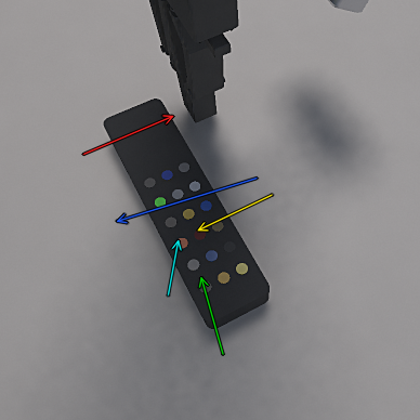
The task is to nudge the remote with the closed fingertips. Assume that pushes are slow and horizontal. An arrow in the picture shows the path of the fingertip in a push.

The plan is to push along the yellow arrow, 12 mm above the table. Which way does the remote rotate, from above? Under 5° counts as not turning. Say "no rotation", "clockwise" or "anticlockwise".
clockwise
